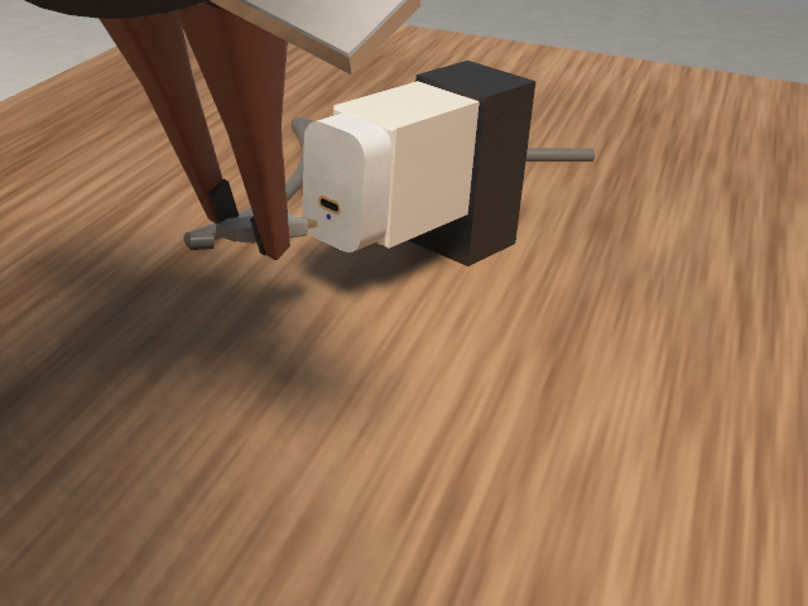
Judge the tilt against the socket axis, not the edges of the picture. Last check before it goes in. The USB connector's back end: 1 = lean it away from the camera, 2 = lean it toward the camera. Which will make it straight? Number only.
1

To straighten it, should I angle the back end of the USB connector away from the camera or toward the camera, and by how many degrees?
Away from the camera, 4 degrees

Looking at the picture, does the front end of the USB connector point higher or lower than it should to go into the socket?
lower

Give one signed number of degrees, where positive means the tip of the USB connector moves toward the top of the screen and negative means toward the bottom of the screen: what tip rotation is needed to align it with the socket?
10

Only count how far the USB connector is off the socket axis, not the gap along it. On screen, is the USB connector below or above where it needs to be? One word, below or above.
below

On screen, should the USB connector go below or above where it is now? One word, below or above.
above

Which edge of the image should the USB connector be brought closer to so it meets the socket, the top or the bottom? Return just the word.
top

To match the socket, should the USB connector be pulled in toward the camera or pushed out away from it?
Pulled in

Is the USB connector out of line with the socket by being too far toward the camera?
No

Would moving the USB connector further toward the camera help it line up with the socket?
Yes

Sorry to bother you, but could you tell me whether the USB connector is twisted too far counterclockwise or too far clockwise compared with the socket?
Counterclockwise

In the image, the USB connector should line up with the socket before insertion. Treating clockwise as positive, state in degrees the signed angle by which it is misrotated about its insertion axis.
-8°

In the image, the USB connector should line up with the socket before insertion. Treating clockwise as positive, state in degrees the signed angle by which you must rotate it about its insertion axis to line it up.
+8°

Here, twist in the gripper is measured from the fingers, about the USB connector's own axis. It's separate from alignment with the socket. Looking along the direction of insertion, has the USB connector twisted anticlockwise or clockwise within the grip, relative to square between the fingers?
anticlockwise

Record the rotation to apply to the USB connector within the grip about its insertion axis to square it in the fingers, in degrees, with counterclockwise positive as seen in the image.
-18°

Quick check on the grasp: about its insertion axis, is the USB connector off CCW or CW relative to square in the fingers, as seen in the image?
CCW
